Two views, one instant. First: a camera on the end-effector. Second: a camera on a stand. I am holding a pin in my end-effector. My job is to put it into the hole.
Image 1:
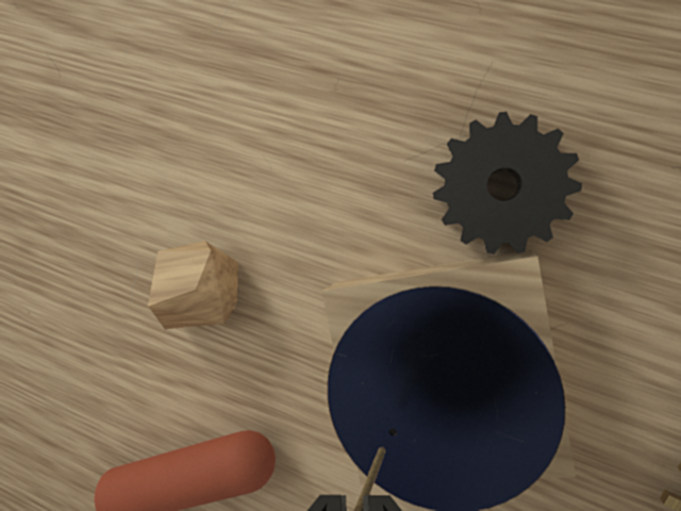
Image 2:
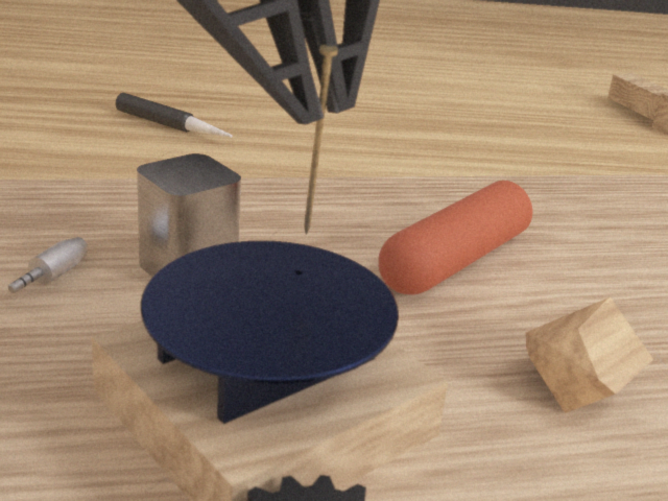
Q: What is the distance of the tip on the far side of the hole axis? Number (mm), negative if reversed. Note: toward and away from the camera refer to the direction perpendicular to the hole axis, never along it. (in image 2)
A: -1.2
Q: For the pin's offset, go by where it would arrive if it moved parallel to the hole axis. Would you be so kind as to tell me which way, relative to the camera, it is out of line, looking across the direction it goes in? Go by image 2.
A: Toward the camera
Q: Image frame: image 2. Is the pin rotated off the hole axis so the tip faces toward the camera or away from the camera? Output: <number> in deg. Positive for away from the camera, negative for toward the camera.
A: 10
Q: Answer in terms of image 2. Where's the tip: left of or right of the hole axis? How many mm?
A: right, 1.3 mm
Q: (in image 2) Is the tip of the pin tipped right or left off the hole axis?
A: left
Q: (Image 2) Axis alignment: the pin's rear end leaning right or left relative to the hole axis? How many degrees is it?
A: right, 2 degrees
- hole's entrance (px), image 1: (392,432)
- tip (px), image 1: (383,447)
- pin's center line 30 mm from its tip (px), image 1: (364,494)
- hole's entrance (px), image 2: (298,272)
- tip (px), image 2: (306,234)
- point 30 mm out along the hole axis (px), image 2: (305,174)
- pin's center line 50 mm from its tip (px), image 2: (326,68)
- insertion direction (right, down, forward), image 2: [-0.08, 0.87, 0.48]
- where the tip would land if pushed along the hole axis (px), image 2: (302,275)
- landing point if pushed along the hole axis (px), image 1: (390,426)
